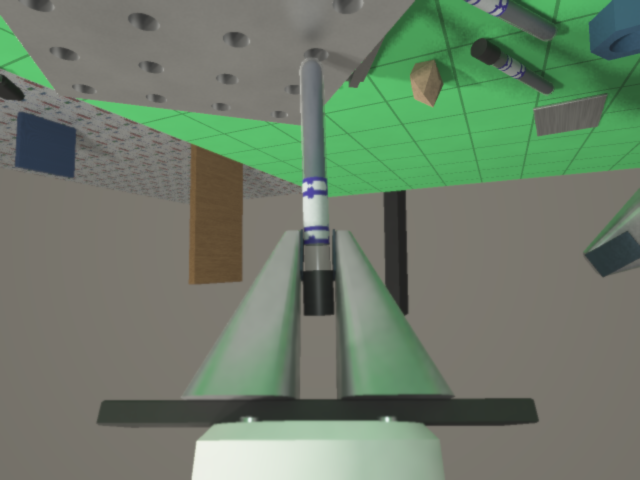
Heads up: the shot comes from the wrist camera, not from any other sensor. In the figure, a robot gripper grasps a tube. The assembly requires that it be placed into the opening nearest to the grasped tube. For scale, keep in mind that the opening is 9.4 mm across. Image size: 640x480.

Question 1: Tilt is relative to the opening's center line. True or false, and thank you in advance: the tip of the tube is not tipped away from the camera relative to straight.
False
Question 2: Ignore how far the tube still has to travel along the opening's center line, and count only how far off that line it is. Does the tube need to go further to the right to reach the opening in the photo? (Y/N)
Y
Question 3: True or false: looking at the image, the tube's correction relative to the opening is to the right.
True
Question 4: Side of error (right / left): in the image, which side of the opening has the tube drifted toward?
Left
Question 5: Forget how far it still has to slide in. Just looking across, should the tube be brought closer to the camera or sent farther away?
farther away
